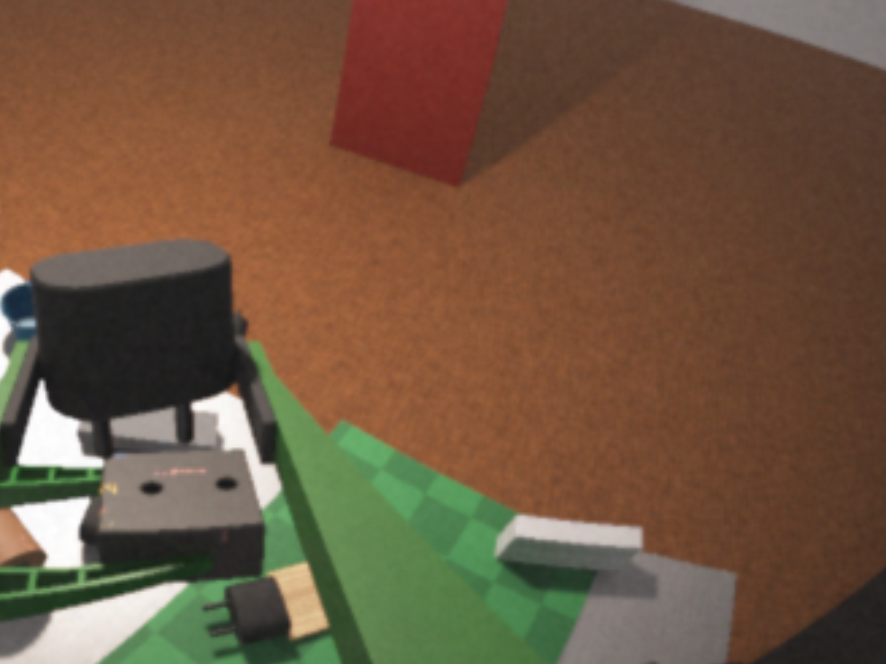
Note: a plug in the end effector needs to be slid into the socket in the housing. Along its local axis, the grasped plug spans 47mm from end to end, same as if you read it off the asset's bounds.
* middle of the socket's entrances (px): (189, 486)
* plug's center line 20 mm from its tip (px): (139, 374)
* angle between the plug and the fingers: 90°
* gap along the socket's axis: 20.7 mm
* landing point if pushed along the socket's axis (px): (148, 515)
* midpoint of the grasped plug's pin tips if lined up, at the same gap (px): (188, 421)

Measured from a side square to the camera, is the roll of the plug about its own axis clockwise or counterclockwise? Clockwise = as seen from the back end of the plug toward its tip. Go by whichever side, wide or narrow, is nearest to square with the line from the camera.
counterclockwise

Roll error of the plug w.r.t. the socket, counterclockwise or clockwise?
counterclockwise

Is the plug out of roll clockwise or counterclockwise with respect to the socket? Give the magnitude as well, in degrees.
15° counterclockwise

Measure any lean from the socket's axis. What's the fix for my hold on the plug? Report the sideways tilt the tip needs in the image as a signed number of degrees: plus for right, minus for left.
-2°

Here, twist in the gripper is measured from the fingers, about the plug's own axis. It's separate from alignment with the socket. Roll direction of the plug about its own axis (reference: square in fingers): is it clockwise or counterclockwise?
counterclockwise

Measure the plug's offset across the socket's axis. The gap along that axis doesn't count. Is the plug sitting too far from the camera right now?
No
